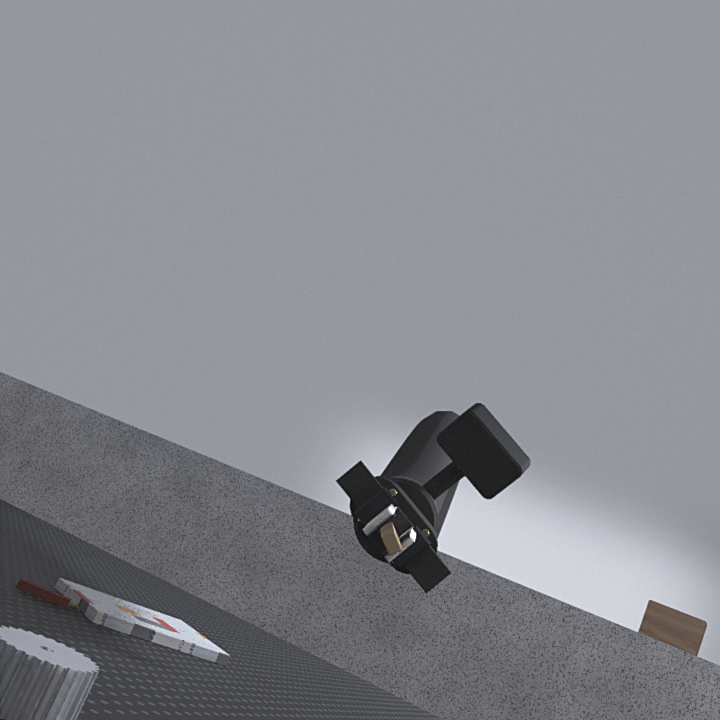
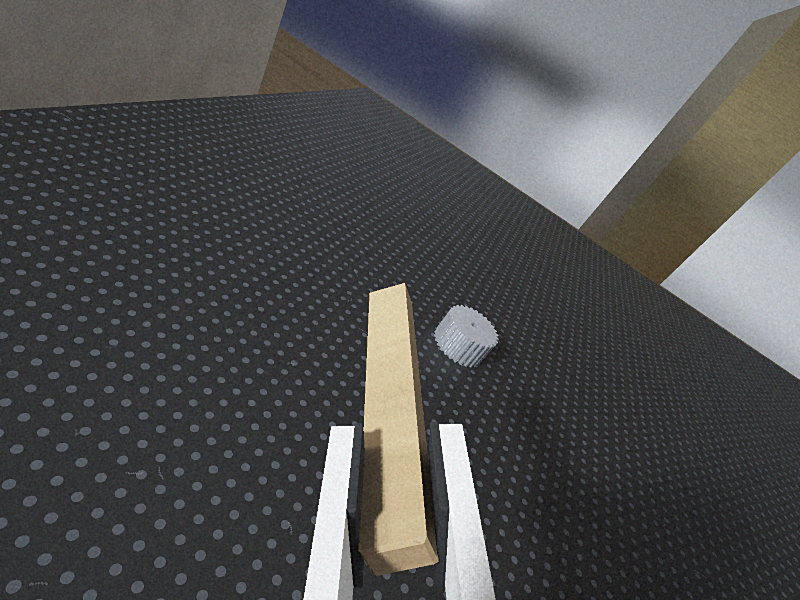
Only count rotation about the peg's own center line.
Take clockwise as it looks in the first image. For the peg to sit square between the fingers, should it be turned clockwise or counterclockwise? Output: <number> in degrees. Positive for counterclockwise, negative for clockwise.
+16.7
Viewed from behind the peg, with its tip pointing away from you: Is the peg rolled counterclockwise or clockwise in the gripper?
Counterclockwise
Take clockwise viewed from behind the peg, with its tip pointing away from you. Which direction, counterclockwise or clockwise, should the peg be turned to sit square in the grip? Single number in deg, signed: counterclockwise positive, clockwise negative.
-16.7
